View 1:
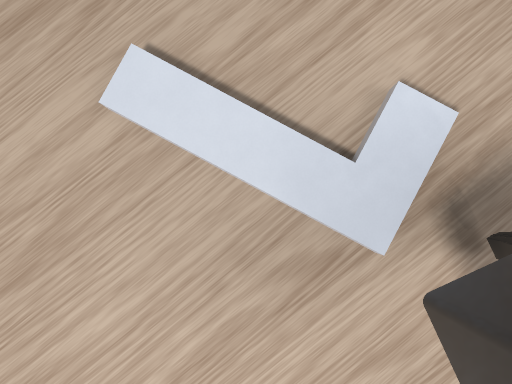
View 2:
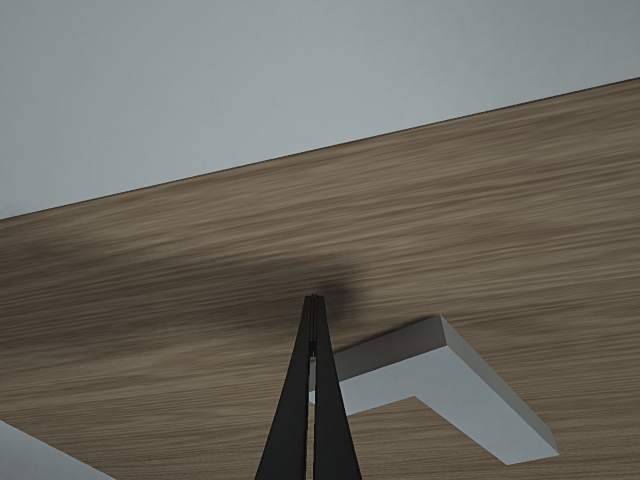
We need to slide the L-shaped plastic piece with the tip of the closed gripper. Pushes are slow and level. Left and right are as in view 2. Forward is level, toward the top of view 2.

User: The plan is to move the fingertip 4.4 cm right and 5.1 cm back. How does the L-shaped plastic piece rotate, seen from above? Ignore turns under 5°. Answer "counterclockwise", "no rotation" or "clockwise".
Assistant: no rotation
